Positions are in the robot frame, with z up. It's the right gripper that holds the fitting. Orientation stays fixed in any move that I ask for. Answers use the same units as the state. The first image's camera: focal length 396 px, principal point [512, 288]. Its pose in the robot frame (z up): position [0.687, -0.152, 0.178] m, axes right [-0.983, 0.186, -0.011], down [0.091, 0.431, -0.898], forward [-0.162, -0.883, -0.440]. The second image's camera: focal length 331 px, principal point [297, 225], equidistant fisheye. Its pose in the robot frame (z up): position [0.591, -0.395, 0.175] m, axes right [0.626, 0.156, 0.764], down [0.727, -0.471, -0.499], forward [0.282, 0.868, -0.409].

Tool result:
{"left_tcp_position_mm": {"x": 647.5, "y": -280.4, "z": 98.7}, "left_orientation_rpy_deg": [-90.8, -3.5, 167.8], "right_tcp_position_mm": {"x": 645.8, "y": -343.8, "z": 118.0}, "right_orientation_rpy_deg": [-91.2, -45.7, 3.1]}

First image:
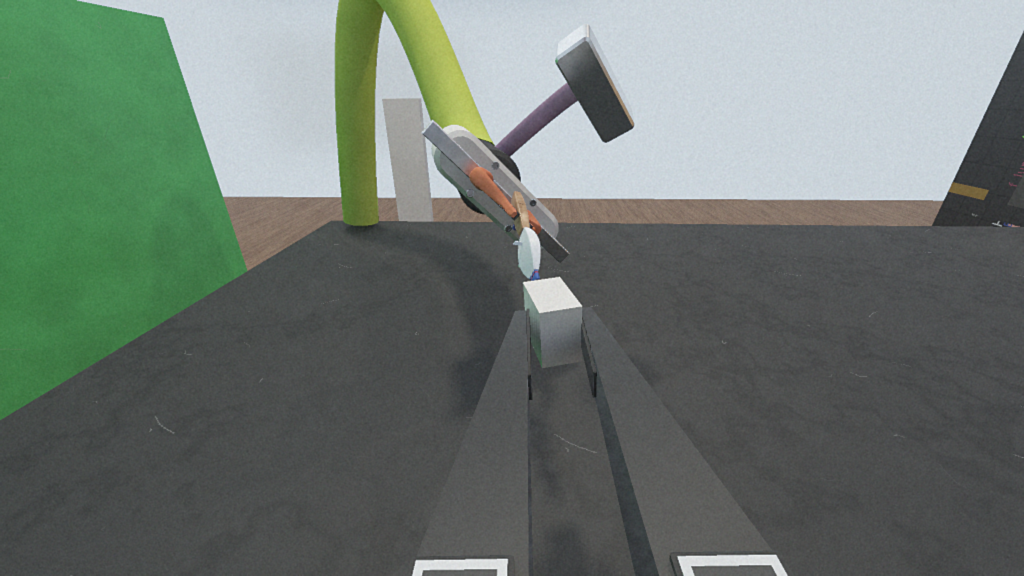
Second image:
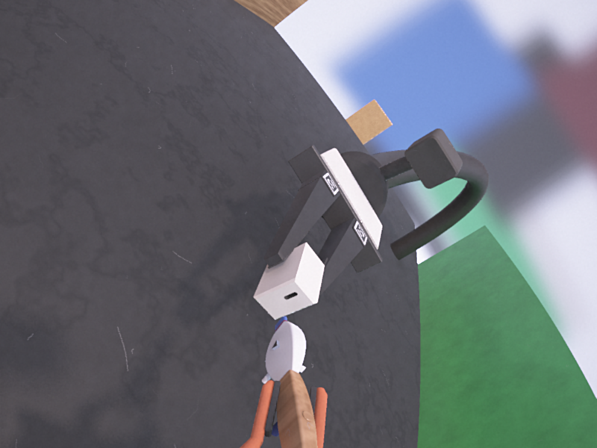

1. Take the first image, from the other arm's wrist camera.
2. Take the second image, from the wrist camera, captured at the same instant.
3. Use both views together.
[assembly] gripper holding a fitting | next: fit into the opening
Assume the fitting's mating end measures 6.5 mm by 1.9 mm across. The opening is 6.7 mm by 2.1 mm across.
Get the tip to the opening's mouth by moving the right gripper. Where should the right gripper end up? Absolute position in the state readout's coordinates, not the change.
{"x": 645.8, "y": -329.1, "z": 119.8}
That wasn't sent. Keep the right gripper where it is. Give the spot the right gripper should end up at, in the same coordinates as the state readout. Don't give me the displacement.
{"x": 645.8, "y": -343.8, "z": 118.0}
